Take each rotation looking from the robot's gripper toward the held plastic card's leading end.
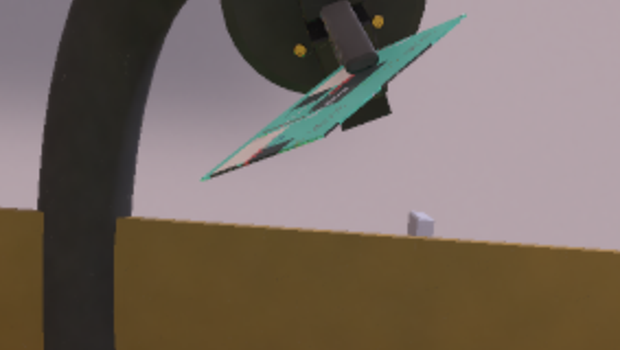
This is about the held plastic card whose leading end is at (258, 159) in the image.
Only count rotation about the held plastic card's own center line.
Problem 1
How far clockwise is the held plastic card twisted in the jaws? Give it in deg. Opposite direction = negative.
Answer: 12

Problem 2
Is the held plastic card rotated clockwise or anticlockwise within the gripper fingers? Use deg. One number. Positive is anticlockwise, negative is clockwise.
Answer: -12

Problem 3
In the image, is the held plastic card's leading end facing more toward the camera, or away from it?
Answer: Toward
